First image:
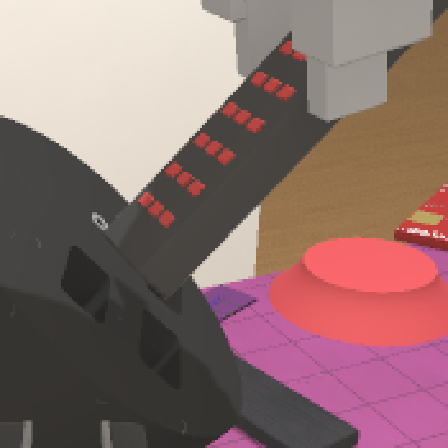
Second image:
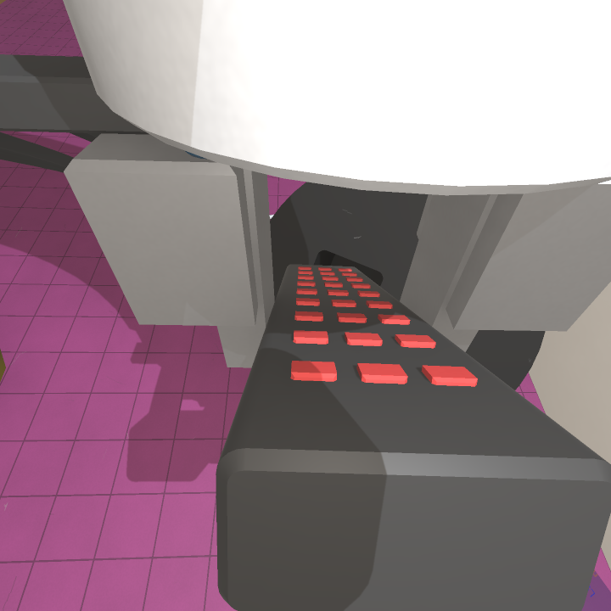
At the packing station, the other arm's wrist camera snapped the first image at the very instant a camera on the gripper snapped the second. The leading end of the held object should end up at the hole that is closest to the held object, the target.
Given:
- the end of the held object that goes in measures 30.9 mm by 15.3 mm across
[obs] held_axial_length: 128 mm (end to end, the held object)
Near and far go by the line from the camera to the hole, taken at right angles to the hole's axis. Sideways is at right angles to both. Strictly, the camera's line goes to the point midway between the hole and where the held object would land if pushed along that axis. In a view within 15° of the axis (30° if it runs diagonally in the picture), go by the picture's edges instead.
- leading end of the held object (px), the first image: (133, 266)
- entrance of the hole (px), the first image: (87, 282)
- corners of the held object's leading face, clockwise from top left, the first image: (102, 235), (128, 258), (165, 298), (137, 274)
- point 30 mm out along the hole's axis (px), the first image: (155, 220)
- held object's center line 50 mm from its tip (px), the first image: (250, 142)
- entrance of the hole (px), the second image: (344, 278)
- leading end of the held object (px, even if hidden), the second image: (321, 282)
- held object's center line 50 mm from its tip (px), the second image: (330, 309)
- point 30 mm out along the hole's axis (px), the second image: (332, 280)
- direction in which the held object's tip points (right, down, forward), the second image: [-0.01, -0.23, 0.97]
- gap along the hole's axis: 1.7 cm
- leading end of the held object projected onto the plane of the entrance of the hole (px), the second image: (329, 280)
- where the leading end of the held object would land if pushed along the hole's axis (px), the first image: (94, 300)
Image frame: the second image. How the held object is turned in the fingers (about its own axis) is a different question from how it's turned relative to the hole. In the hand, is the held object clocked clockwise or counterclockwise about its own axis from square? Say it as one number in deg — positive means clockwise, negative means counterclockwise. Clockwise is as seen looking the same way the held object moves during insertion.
+1
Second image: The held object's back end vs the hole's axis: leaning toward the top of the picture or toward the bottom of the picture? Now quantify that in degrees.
down, 7°
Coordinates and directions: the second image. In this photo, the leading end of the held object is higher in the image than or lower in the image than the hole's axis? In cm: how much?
lower, 0.1 cm
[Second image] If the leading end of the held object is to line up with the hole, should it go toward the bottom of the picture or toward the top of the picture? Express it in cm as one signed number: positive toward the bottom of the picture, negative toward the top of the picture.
-0.1
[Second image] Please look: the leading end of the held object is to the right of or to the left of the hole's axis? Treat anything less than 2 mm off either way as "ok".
left
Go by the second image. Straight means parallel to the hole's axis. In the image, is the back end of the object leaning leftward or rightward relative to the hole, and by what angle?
Rightward, 16°
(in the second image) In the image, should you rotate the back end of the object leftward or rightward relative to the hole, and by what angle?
Leftward, 16°
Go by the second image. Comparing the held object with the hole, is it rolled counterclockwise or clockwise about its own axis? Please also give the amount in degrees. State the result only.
counterclockwise, 18°
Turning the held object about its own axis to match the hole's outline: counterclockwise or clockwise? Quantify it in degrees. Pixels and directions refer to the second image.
clockwise, 18°
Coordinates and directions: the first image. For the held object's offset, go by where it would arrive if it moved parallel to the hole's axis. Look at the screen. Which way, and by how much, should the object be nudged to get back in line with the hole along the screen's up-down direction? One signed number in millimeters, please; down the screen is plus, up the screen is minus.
-6 mm
